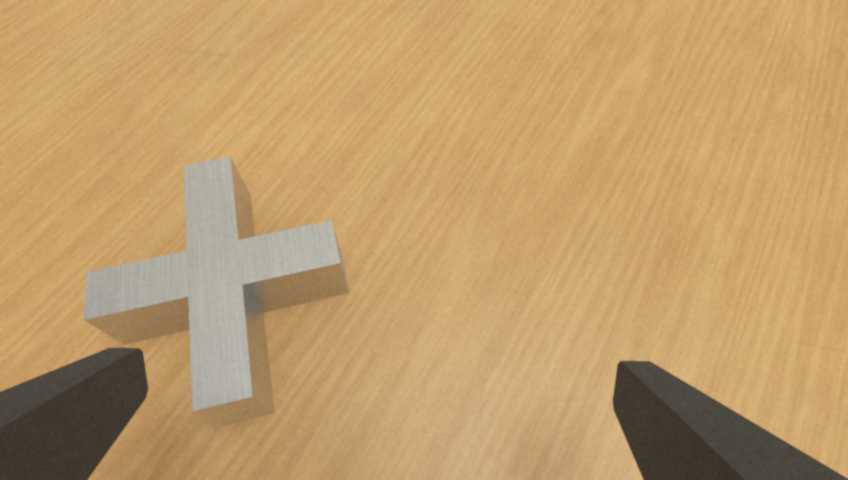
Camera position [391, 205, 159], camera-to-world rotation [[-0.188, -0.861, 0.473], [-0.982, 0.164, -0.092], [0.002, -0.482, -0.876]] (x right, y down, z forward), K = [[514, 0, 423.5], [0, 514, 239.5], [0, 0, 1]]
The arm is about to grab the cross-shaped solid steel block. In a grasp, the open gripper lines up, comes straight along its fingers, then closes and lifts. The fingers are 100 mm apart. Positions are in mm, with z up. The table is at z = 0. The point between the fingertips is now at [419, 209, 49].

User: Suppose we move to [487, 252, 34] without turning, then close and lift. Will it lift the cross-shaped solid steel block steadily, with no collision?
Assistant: No
